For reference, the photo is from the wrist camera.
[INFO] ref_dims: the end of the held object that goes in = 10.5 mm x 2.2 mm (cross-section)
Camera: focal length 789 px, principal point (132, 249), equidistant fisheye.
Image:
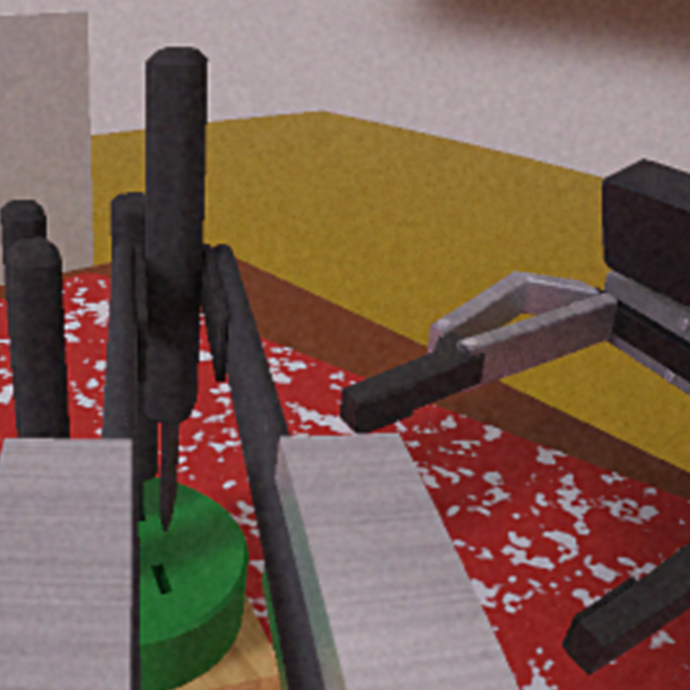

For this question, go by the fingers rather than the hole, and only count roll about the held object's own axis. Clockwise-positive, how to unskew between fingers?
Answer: -15.6°
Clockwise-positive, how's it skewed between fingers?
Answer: +15.6°
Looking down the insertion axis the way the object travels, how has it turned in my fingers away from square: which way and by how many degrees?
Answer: Clockwise, 15.6 degrees
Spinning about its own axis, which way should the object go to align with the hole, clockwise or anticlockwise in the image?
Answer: It should go anticlockwise.
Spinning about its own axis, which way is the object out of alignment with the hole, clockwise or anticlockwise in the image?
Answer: It's out clockwise.
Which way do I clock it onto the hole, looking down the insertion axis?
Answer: Counterclockwise
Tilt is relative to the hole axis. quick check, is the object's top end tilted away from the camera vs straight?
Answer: no
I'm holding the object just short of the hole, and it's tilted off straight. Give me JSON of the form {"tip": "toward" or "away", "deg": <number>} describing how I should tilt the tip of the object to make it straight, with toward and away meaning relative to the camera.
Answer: {"tip": "toward", "deg": 2.0}
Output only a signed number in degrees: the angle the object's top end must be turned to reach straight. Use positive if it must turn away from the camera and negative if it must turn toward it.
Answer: 2.0
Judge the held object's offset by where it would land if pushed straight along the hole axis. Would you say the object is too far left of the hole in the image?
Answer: No
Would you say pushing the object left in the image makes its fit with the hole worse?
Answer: No
